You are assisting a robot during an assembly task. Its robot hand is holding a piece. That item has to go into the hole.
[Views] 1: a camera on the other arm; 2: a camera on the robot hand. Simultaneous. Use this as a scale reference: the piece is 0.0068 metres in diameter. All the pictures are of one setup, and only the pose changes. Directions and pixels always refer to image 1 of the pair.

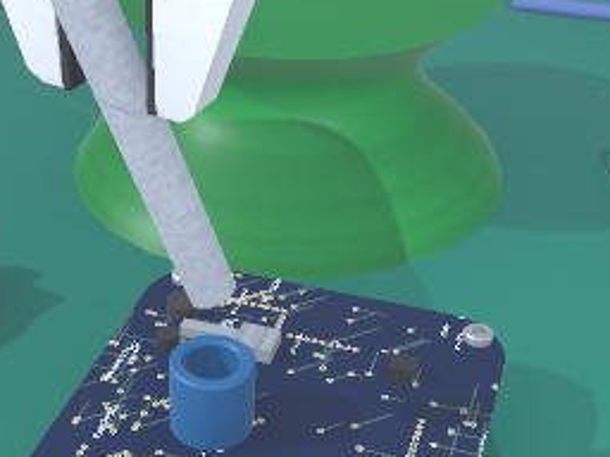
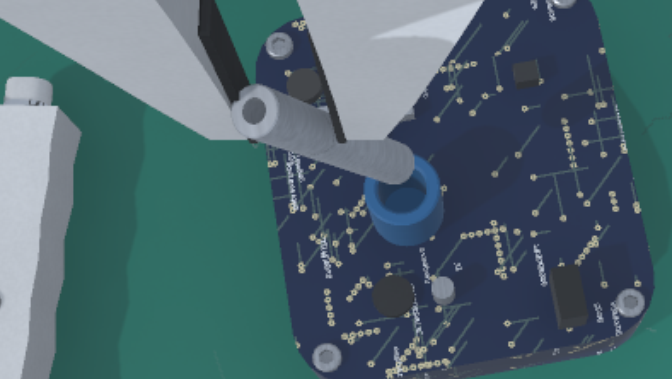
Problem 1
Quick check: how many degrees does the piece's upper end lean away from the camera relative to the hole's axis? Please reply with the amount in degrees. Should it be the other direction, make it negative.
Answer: -1

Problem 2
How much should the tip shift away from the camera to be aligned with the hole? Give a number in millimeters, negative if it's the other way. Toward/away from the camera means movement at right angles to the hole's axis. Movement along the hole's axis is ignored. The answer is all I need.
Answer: 0.0

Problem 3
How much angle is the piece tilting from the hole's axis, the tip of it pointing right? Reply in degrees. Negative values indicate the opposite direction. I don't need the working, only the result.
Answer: 21
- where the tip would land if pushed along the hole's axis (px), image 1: (211, 359)
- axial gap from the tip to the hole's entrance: 11.8 mm

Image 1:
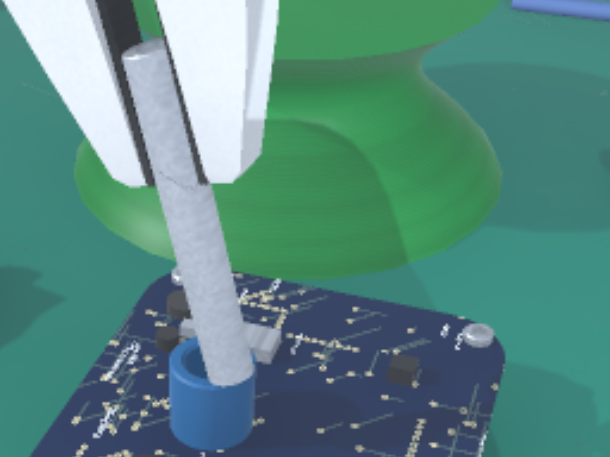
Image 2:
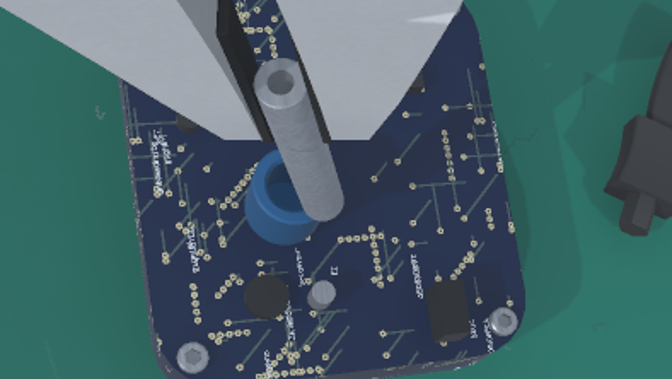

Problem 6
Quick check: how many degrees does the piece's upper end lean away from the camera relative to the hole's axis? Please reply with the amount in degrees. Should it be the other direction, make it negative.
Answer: 8

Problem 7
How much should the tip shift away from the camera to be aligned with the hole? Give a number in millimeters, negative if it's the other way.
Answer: 4.6

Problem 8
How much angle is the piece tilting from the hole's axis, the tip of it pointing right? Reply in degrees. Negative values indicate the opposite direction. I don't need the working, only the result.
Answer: 14
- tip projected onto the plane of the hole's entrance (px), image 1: (231, 379)
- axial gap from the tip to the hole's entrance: 1.1 mm

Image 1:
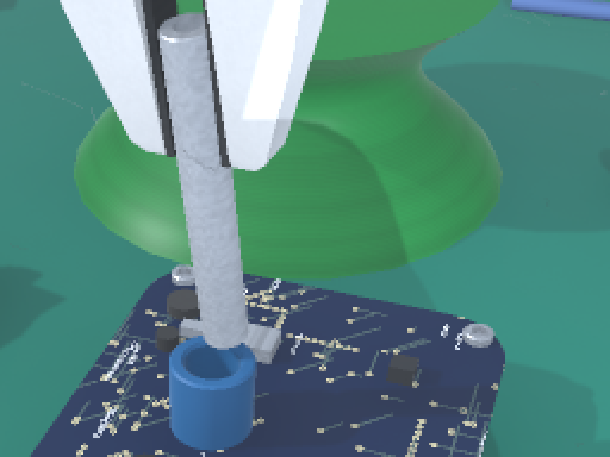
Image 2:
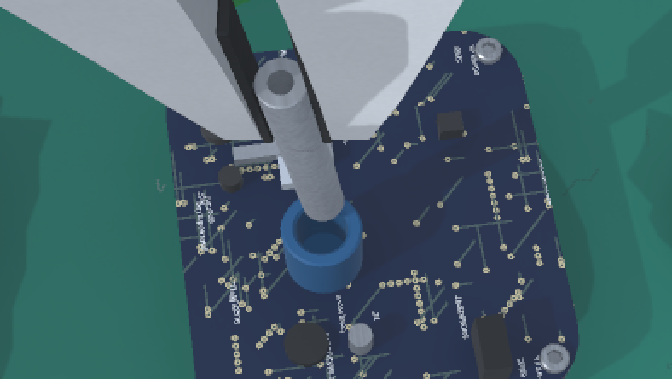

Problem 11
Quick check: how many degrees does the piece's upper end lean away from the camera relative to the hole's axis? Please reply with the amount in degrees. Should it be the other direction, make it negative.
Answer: -3

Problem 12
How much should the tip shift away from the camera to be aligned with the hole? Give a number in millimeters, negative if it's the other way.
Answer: -3.2

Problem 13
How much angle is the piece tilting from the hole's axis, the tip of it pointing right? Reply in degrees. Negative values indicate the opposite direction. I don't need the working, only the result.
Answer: 7
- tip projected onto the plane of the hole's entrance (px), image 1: (225, 346)
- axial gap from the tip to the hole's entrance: 2.4 mm
